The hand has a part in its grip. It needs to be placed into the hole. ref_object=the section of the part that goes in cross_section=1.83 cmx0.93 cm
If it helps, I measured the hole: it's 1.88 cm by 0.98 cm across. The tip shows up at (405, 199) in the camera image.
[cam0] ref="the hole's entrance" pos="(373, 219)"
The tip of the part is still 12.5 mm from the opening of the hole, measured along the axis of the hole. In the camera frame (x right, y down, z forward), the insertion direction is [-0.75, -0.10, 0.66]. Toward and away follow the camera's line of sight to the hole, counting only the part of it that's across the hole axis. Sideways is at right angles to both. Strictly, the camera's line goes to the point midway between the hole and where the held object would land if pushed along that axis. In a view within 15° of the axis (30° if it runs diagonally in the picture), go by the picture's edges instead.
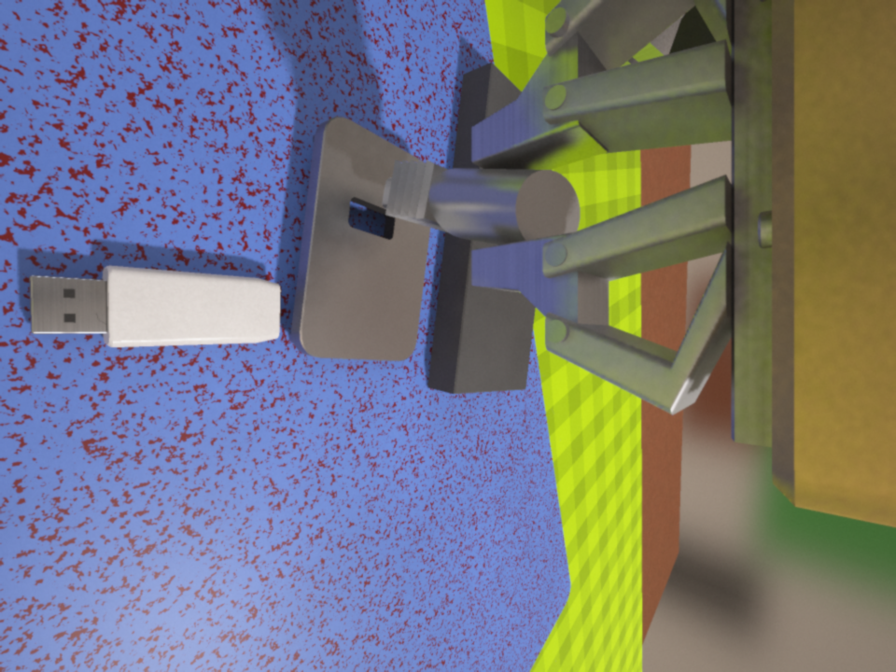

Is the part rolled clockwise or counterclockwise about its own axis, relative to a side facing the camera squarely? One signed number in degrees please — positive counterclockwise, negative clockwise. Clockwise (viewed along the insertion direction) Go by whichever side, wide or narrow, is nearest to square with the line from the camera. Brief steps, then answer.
Across its tip, its midline runs from (403, 213) to (408, 185)
Square to the camera, that would run from (404, 214) to (406, 184)
So it's rolled about 10° clockwise
So: -10
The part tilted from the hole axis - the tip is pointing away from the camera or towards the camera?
Away
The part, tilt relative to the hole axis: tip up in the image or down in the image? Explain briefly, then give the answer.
Tip at (405, 199)
50 mm back along its center line: (539, 212)
If it were straight, that would be at (547, 173)
The difference has a component of 37.5 px down in the image
At about 4.42 px/mm, that's 37.5 / 4.42 = 8.5 mm
Its back end leans asin(8.5 / 50) = 10° that way, so its tip points up in the image
So: Up
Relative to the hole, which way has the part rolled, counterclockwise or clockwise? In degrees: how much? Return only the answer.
4° counterclockwise
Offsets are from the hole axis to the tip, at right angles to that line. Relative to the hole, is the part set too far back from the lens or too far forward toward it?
Too far back from the lens, 4.6 mm.
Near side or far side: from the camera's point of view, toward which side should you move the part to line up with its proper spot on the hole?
Near side
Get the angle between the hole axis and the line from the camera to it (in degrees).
38
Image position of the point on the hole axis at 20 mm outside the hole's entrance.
(414, 213)
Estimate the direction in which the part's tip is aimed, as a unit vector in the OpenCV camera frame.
[-0.71, -0.28, 0.64]
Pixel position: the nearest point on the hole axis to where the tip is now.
(397, 215)
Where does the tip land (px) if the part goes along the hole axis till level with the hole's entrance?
(380, 204)
